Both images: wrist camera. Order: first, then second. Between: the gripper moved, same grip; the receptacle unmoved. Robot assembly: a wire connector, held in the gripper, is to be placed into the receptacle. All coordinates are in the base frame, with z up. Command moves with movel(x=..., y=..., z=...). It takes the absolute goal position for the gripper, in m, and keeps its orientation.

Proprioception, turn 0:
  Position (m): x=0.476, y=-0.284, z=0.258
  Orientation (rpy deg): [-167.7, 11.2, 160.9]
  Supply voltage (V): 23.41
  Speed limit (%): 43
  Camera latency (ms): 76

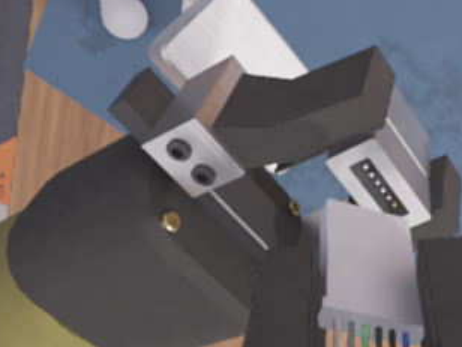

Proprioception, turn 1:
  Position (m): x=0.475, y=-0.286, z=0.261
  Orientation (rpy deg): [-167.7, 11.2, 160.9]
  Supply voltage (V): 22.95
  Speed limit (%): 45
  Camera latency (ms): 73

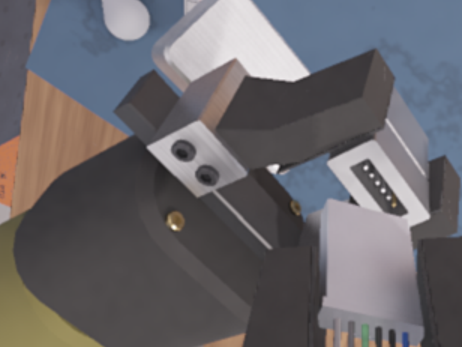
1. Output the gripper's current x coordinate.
0.475

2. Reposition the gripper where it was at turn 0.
movel(x=0.476, y=-0.284, z=0.258)

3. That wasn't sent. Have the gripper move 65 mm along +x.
movel(x=0.540, y=-0.286, z=0.261)
